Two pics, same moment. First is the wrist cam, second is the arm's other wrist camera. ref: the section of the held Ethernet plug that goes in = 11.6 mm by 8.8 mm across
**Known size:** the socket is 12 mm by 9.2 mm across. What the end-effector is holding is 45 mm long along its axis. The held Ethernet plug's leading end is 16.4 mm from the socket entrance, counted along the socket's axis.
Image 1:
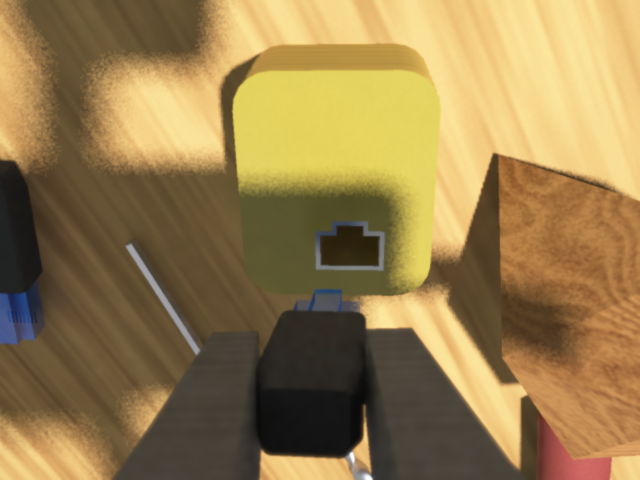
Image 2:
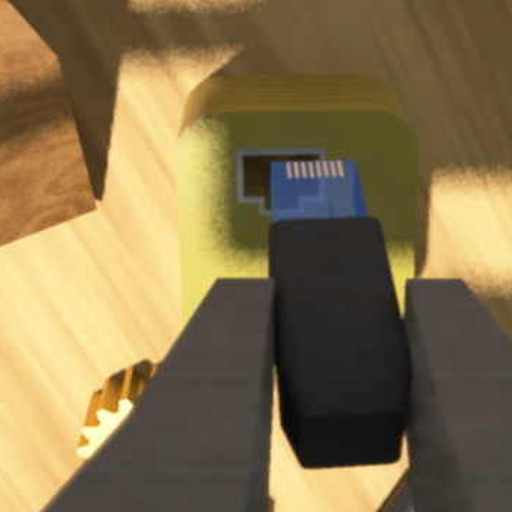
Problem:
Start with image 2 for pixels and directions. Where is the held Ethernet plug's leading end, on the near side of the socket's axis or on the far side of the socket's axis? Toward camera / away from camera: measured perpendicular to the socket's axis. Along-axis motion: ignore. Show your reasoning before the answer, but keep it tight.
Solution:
Image 2: tip at (312, 178), socket at (281, 175)
Image 1: tip at (328, 317), socket at (349, 250)
Let g be the gap along the axis, d the offset away from image 2's camera, and s the offset to the right in image 2
s ≈ 4.5 mm
In image 2 it looks 1.0 mm out along the axis: 0.34 g + 0.94 d - 0.04 s = 1.0
In image 1 it looks 12.5 mm out along the axis: 0.47 g - 0.87 d + 0.15 s = 12.5
Solving: g = 16.5 mm, d = -4.7 mm
Answer: near side
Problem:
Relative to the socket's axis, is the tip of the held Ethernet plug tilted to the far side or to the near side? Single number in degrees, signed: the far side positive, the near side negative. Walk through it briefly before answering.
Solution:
If it were straight, the held Ethernet plug would be seen about 20° from end-on
It's seen about 38° from end-on
Its rear end leans 38 - 20 = 18° to the far side, so its tip points to the near side
Answer: -18
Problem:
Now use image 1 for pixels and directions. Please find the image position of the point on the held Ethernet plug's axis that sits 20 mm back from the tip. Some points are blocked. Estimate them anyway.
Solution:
(320, 354)
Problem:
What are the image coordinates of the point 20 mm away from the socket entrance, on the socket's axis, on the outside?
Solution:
(348, 304)
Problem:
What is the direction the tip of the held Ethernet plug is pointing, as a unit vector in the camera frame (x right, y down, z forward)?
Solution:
[0.08, -0.18, 0.98]
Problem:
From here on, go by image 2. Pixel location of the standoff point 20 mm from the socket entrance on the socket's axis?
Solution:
(287, 224)
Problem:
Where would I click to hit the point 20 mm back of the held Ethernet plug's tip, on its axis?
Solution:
(327, 276)
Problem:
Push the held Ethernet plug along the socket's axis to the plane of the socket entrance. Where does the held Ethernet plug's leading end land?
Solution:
(304, 143)
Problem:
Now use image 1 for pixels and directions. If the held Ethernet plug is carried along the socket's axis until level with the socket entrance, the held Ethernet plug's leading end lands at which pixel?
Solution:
(331, 273)
